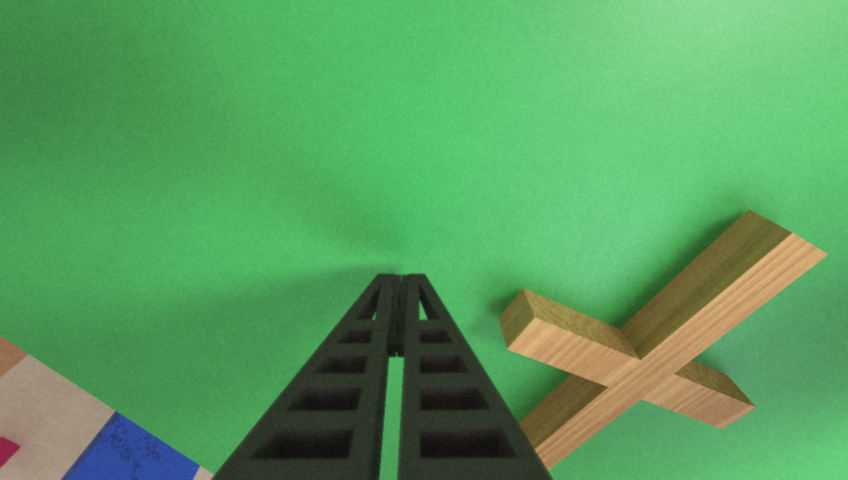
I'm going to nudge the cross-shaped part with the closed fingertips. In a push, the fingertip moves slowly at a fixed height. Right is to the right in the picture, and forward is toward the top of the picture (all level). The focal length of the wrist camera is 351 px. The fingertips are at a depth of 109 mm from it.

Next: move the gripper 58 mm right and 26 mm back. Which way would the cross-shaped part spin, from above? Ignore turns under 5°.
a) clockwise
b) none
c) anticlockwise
b

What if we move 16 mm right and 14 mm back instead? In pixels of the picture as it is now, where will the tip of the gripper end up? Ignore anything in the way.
(451, 314)

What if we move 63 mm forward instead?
(392, 47)

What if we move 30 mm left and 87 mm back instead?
(339, 440)

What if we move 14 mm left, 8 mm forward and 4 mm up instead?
(352, 265)

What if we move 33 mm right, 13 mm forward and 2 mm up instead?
(514, 247)
